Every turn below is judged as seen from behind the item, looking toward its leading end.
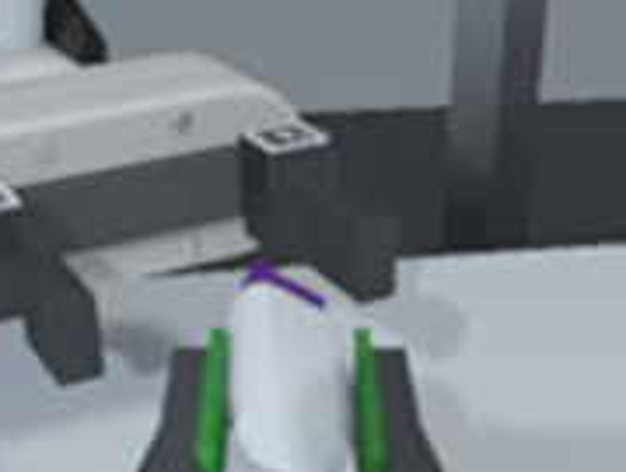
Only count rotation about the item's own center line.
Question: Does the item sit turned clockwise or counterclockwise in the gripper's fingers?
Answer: Clockwise
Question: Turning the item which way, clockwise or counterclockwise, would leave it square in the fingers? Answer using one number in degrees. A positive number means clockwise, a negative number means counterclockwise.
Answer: -30
